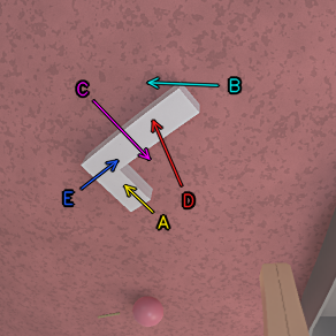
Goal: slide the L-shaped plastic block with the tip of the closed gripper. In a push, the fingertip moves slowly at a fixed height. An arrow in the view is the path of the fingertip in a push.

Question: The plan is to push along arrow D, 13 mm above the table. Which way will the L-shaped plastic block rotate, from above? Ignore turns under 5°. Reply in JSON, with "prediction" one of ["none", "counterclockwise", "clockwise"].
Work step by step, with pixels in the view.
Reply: The push goes from [181, 185] to [153, 121].
In the view, it goes mostly up.
The center of mass is at [134, 149].
The push's line passes right of the center of mass.
Pushing up, right of the center of mass, turns it counterclockwise.
Answer: {"prediction": "counterclockwise"}
